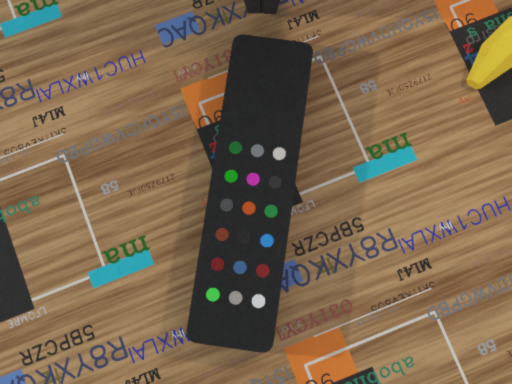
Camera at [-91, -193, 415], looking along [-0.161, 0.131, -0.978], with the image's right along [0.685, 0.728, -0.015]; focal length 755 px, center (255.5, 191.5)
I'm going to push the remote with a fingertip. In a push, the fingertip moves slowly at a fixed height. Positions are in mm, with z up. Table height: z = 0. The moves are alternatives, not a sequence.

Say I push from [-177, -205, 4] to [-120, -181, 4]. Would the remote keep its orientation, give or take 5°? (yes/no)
no

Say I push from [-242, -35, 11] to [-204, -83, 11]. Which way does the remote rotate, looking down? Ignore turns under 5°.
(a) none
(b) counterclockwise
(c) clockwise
a

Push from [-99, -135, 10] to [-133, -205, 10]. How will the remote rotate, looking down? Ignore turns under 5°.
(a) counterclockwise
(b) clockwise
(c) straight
b

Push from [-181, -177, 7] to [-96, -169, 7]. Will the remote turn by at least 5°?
Yes

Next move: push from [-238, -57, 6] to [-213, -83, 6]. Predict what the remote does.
It slides along with almost no turn.

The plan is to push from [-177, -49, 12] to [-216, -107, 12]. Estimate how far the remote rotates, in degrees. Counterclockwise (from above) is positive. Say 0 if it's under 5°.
30

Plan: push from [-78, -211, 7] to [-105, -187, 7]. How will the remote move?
It slides along with almost no turn.

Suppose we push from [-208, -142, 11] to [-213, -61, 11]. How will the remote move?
It slides, and turns clockwise by about 20° (seen from above).
